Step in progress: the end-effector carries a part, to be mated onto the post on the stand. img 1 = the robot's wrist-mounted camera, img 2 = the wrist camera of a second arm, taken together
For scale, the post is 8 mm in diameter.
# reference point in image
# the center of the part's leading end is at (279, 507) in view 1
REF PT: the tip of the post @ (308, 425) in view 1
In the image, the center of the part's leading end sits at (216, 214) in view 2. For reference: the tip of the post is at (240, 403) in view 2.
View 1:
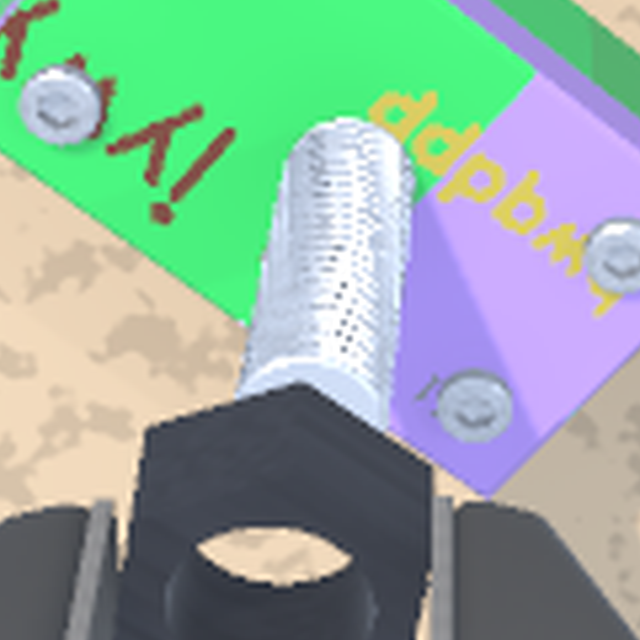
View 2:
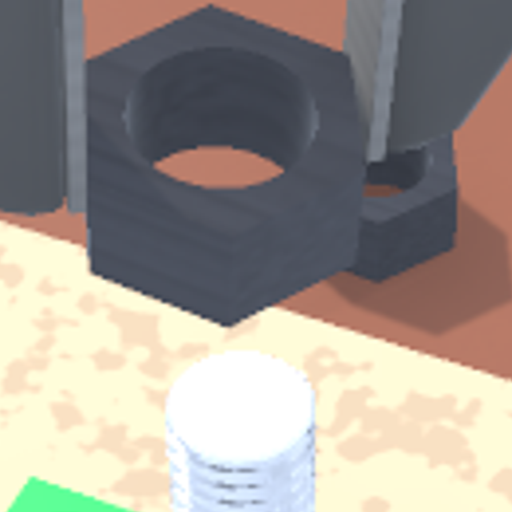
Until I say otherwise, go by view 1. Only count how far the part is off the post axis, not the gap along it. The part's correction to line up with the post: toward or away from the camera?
Away
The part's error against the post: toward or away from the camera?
Toward
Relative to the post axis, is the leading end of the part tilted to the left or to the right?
left
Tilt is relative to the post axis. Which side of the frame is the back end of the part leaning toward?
Right
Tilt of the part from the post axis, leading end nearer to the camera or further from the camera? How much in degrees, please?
5° nearer
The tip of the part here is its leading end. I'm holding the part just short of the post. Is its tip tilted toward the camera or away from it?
Toward the camera.
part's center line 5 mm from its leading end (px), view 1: (272, 581)
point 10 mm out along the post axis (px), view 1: (288, 541)
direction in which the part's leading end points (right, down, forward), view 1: [-0.01, -0.51, 0.86]
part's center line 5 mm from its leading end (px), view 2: (219, 143)
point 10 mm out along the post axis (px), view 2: (235, 263)
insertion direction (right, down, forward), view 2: [0.03, 0.62, 0.78]
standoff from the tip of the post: 11.0 mm
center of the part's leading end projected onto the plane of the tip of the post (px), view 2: (223, 369)
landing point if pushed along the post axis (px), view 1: (301, 381)
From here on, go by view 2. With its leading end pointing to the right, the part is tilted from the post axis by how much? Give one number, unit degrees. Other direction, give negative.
-3
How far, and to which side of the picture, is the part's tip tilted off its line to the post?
3° to the left
